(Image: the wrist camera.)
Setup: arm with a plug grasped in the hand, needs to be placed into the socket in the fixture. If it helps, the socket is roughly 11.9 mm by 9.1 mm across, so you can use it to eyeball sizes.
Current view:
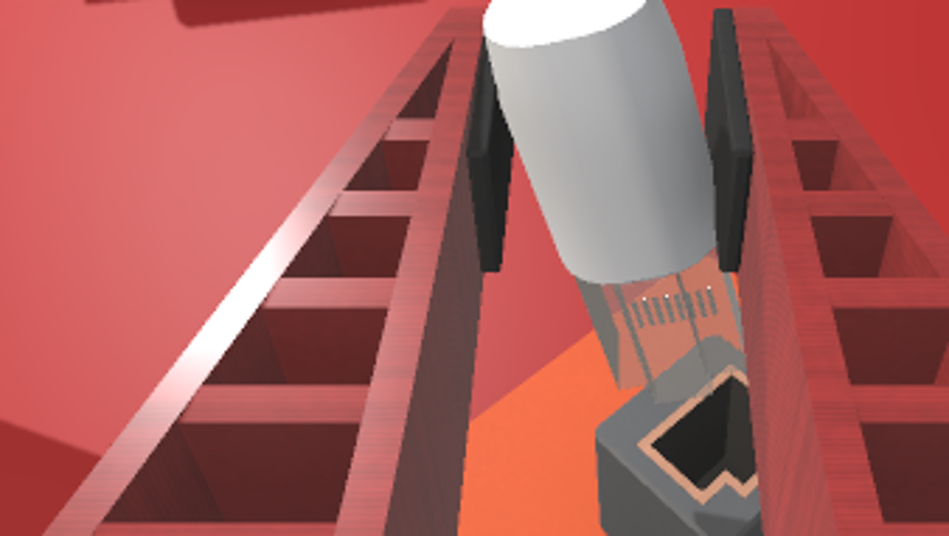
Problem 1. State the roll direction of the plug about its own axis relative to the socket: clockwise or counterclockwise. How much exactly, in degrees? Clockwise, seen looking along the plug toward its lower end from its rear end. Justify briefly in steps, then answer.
Across its lower end, its midline runs from (619, 362) to (744, 341)
Matched to the socket, that would run from (636, 394) to (724, 311)
So it's rolled about 43° clockwise
Answer: Clockwise, 43°

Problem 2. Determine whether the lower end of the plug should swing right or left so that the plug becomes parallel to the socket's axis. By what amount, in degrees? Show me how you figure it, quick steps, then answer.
Lower end at (681, 352)
30 mm back along its center line: (595, 87)
If it were straight, that would be at (690, 90)
The difference has a component of 96.0 px left
At about 13.69 px/mm, that's 96.0 / 13.69 = 7.0 mm
Its rear end leans asin(7.0 / 30) = 13° that way, so its lower end points right
Answer: Left, 13°

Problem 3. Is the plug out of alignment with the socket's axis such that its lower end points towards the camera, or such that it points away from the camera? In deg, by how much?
Towards, 2°

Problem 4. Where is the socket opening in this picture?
(717, 430)

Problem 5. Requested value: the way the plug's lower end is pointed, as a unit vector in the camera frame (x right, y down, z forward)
[0.25, 0.78, 0.57]

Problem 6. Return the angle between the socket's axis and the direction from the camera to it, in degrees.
34°

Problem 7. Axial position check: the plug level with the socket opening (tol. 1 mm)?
No

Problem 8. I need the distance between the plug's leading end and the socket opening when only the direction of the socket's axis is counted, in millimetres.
12.2 mm

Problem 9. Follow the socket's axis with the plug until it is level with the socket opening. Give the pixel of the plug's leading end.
(678, 430)

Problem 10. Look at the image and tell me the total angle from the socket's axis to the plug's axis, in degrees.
14°
